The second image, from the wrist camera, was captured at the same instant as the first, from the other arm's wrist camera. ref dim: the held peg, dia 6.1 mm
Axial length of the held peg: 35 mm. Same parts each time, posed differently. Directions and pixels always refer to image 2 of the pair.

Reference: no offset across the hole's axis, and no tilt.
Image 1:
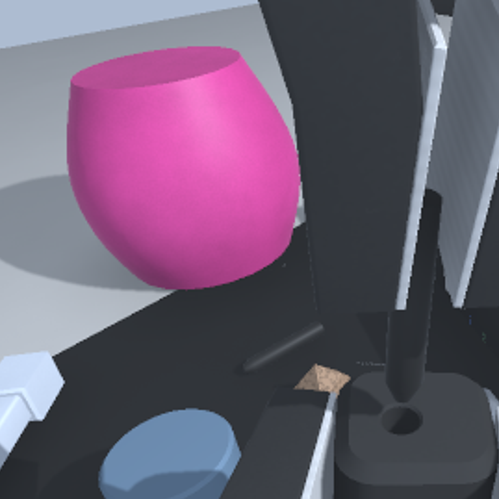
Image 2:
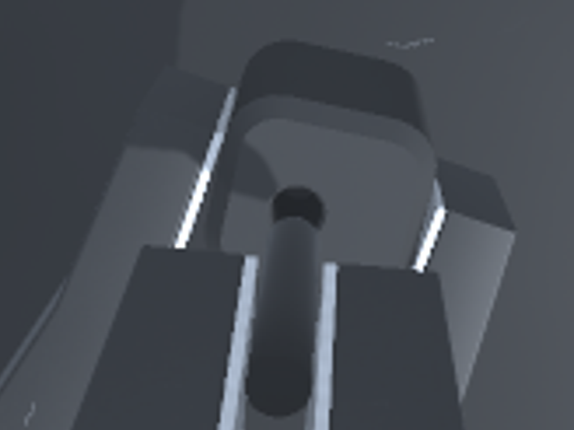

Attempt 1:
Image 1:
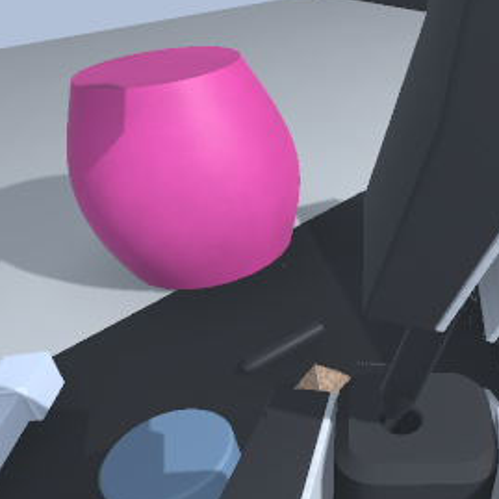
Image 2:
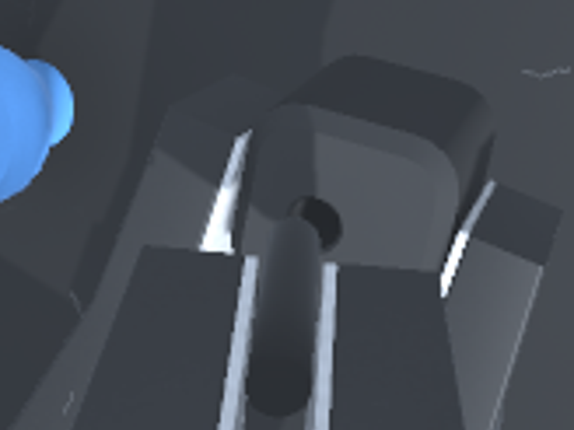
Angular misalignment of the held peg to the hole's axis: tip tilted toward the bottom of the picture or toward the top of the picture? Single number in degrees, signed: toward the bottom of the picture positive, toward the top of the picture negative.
-2

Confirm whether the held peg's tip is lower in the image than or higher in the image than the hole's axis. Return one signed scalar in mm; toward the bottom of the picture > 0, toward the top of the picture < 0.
0.0

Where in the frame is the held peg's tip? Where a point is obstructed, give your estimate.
(294, 228)

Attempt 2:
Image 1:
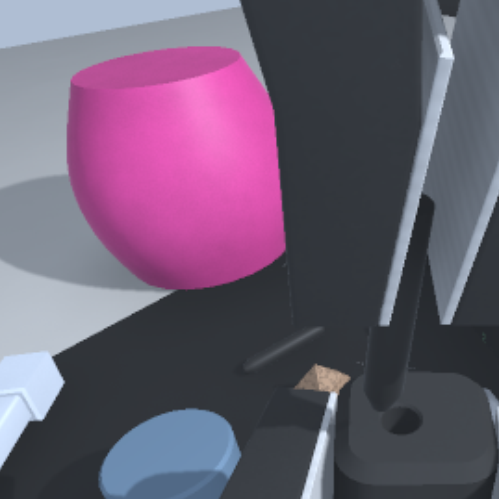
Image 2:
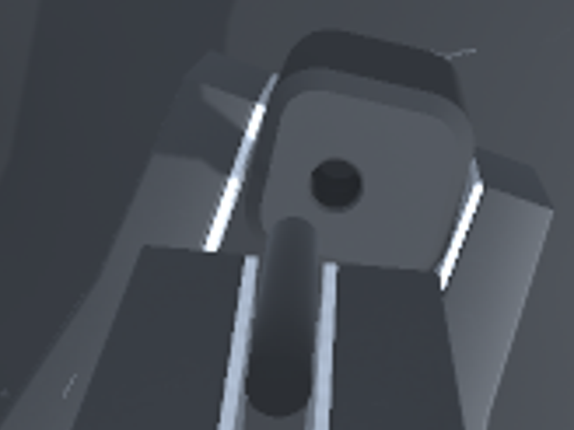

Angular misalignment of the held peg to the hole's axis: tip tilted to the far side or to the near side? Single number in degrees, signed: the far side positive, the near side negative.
-3

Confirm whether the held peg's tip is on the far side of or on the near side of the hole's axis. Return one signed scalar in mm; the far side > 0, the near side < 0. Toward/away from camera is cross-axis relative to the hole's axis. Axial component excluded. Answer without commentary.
4.0

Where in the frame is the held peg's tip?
(294, 228)
